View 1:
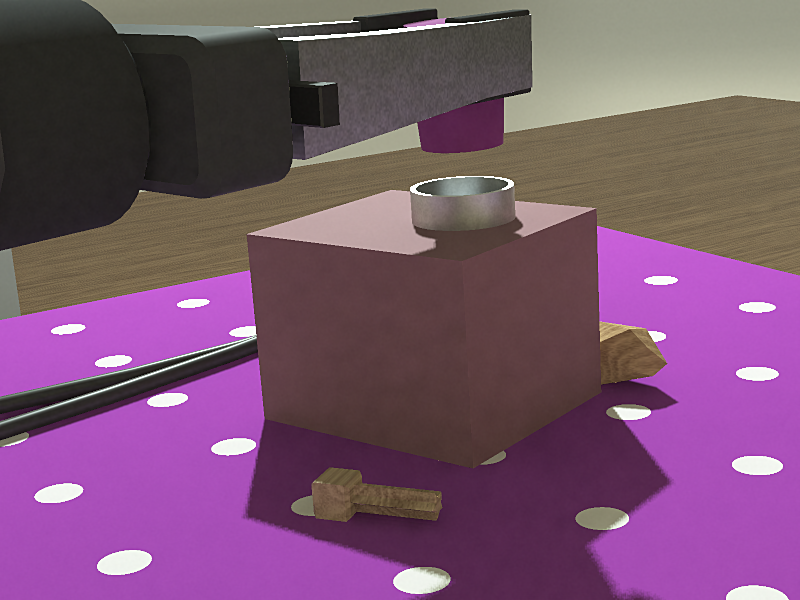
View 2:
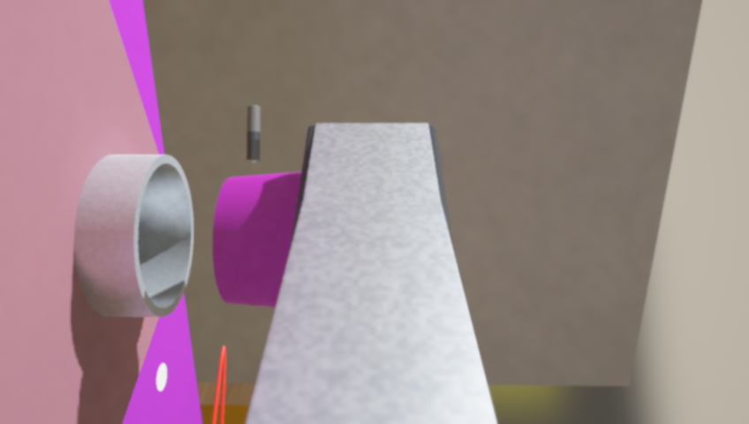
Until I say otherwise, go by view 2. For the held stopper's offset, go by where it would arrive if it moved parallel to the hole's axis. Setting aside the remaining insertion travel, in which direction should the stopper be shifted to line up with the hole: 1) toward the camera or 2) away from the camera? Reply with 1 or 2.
1

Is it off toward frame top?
No
